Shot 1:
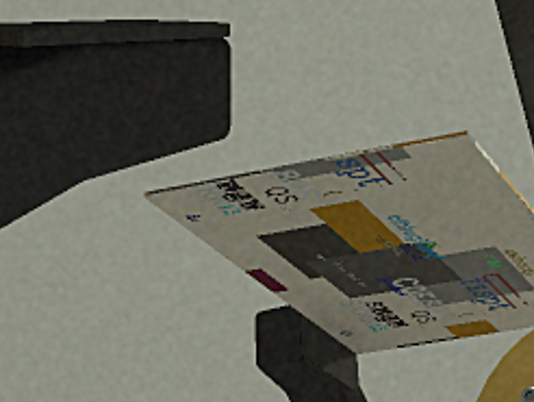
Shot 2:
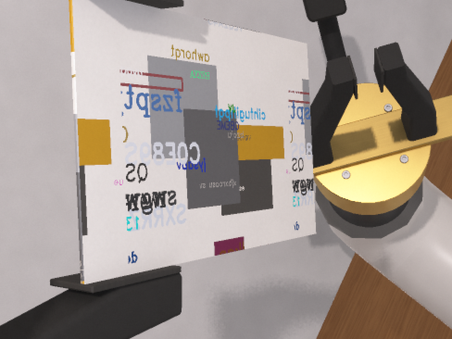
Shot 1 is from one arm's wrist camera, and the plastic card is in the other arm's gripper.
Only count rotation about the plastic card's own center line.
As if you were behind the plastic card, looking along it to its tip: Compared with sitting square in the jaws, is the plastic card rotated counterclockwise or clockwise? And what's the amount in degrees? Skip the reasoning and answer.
4.0° counterclockwise

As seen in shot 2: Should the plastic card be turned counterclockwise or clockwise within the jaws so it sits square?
Clockwise

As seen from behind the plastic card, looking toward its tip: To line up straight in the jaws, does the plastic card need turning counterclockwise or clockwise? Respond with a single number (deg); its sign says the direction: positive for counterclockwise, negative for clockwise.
-4.0

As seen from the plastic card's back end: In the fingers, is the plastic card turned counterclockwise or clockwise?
Counterclockwise
